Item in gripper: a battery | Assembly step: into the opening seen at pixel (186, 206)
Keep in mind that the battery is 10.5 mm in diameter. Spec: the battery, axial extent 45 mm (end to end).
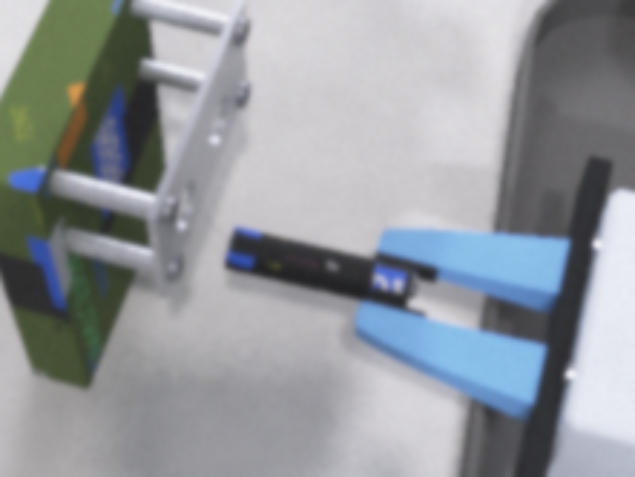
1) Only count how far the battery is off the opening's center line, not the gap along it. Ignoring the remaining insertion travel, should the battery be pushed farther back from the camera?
No.
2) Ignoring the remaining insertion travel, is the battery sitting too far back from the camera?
Yes.
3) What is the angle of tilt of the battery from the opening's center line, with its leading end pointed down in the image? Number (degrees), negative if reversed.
2
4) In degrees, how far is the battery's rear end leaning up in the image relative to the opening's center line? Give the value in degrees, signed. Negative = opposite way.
2
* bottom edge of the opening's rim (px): x=179, y=232
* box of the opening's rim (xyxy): [177, 180, 195, 232]
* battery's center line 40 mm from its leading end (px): x=394, y=286
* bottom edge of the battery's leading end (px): x=224, y=268
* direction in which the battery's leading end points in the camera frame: [-0.97, -0.23, 0.01]
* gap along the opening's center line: 8 mm
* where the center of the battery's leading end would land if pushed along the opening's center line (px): x=197, y=238
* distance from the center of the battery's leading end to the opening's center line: 22 mm
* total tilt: 5 degrees
